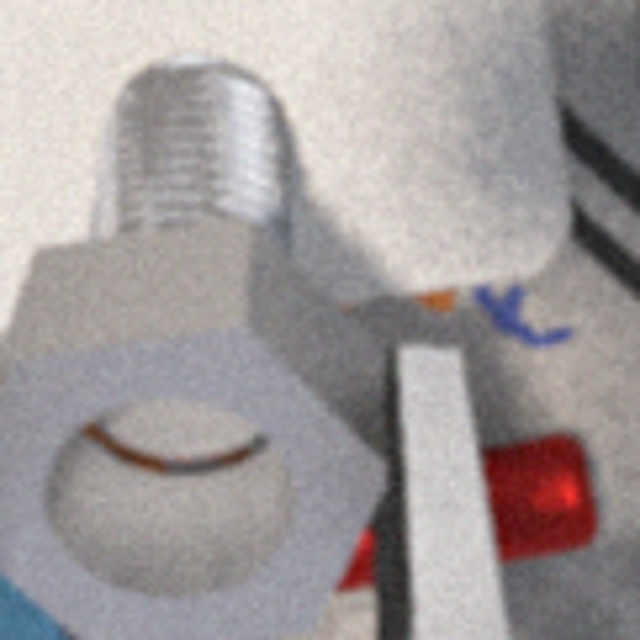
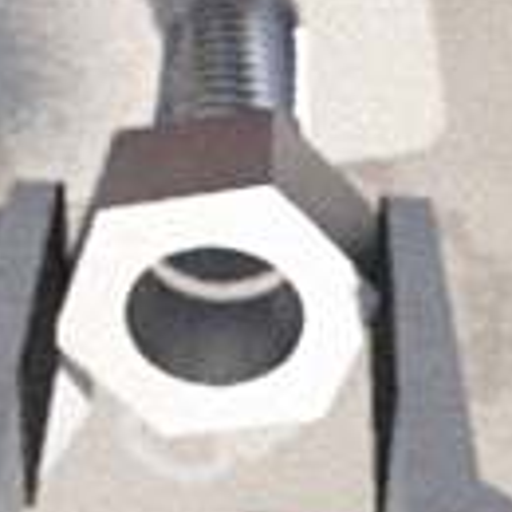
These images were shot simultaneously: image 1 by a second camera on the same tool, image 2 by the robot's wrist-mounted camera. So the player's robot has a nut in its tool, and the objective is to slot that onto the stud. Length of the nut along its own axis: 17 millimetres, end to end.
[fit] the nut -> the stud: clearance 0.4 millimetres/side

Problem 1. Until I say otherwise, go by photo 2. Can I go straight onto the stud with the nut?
Yes. It's lined up and straight, so guide it straight on.
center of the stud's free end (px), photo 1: (180, 376)
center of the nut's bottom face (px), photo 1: (178, 383)
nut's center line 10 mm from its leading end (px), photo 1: (173, 451)
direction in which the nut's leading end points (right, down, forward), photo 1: [0.04, -0.60, 0.80]
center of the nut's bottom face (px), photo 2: (221, 229)
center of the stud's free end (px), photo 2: (220, 224)
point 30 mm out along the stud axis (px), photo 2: (208, 389)
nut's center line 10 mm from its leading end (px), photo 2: (217, 280)
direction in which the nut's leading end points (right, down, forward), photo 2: [0.04, -0.60, 0.80]
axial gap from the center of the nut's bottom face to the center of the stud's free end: 1.1 mm
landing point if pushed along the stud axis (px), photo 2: (222, 224)
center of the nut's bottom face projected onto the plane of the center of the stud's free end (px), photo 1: (179, 376)
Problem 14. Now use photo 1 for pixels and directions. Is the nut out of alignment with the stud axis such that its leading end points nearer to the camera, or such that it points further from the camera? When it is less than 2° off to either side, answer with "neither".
neither
